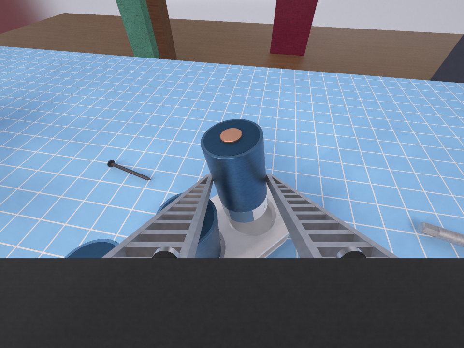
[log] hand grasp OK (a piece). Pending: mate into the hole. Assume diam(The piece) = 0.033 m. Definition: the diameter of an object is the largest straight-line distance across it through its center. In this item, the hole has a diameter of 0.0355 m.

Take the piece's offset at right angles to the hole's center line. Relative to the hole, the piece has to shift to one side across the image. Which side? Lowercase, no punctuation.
right
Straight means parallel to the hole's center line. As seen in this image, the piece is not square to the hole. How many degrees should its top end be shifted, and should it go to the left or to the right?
10 degrees, to the right
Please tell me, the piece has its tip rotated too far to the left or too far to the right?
Too far to the right.
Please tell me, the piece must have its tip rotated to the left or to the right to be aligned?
To the left.
